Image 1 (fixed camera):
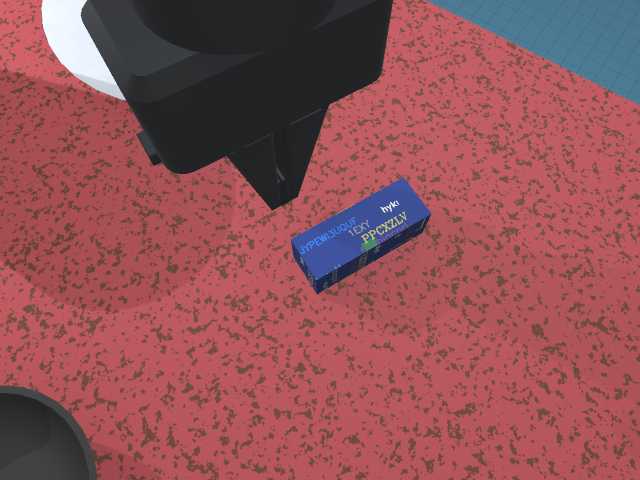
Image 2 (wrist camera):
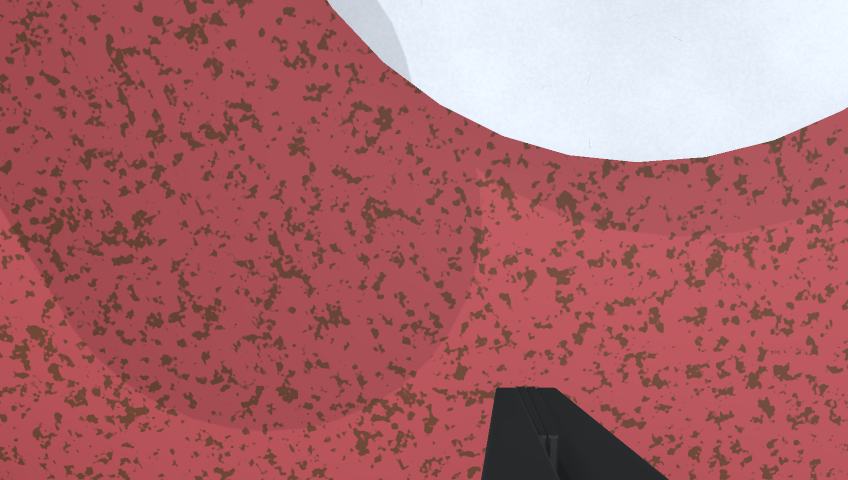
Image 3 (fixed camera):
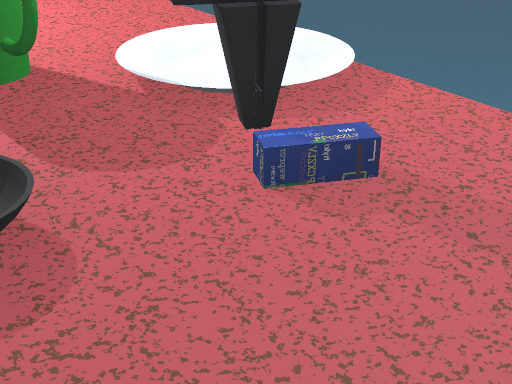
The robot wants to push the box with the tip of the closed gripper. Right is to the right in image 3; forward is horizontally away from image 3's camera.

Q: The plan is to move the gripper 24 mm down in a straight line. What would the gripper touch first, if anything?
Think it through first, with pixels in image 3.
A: Path of the gripper's tip: [254, 124] to [254, 162]
Height above the table: 16 mm to -8 mm
After 17 mm, a finger hits the table at [252, 145].
Answer: The table
